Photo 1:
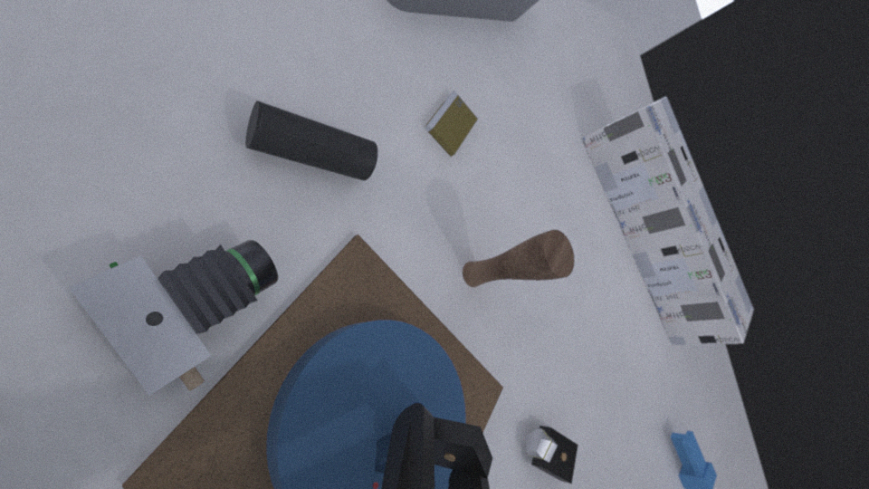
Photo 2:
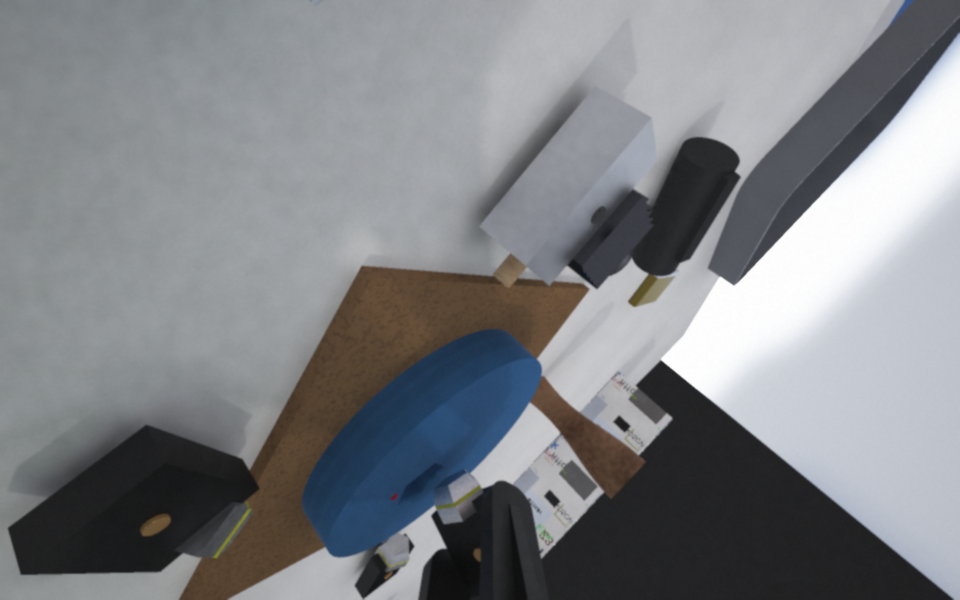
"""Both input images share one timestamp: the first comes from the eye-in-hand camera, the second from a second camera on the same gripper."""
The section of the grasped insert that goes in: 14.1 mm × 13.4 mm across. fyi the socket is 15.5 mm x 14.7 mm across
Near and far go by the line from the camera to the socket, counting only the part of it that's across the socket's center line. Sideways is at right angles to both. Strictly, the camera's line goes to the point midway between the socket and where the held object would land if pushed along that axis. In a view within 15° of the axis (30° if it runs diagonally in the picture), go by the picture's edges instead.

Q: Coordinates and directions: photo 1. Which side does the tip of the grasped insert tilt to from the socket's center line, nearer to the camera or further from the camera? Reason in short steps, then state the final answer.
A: If it were straight, the grasped insert would be seen about 34° from end-on
It's seen about 61° from end-on
Its tail end leans 61 - 34 = 27° further from the camera, so its tip points nearer to the camera
Final answer: Nearer

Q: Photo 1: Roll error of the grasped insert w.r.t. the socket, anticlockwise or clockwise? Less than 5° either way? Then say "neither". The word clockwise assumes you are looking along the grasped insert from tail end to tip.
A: neither
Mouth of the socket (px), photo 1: [393, 453]
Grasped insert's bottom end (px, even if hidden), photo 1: [400, 433]
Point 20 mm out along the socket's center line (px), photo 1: [426, 465]
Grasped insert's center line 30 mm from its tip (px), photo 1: [480, 452]
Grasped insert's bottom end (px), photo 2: [451, 478]
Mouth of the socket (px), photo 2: [421, 482]
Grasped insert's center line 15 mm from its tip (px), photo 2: [476, 527]
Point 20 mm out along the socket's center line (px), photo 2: [467, 543]
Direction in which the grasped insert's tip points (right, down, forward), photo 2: [-0.46, -0.88, 0.09]
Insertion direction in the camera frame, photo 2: [-0.66, -0.62, 0.43]
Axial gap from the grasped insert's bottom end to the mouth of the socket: 4.6 mm
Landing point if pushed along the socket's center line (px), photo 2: [441, 466]
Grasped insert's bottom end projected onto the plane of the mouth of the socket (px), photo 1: [393, 431]

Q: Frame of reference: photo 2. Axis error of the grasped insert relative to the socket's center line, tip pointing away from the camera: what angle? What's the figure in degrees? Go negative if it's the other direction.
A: -25

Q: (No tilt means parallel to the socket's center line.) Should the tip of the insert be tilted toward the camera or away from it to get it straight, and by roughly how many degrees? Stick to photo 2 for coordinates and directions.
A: Away from the camera, 25°
